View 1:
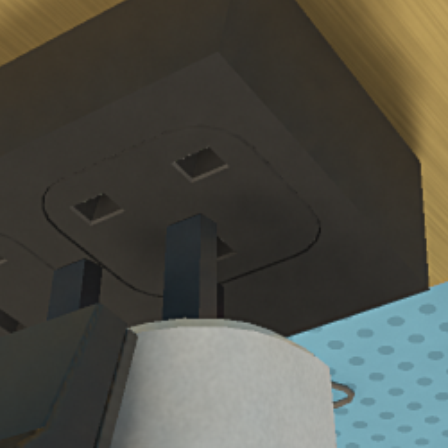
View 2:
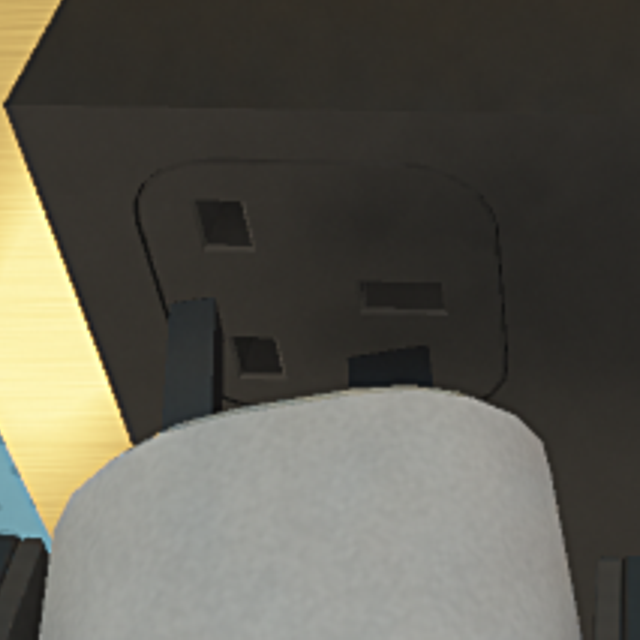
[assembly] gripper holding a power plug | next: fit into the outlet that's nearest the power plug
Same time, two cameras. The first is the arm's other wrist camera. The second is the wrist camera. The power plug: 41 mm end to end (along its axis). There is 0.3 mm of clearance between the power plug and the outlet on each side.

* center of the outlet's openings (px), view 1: (182, 220)
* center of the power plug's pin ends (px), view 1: (172, 265)
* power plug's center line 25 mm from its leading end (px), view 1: (165, 431)
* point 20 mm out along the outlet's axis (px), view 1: (158, 325)
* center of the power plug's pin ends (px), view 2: (313, 372)
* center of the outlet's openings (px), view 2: (330, 297)
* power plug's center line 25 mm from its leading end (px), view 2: (322, 619)
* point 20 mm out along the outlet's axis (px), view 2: (288, 473)
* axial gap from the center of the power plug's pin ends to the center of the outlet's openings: 0.92 cm
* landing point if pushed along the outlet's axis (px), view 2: (331, 296)
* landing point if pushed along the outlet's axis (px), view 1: (183, 220)
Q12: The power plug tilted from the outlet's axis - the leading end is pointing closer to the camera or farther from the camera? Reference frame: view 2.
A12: farther
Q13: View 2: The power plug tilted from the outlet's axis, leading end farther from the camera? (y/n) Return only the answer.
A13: yes
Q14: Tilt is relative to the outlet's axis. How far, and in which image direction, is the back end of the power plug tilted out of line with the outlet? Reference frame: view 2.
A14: 13° to the right
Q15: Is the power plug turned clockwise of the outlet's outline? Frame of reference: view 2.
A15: Yes.
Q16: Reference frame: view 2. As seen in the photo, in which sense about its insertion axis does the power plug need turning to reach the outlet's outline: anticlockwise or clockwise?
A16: anticlockwise
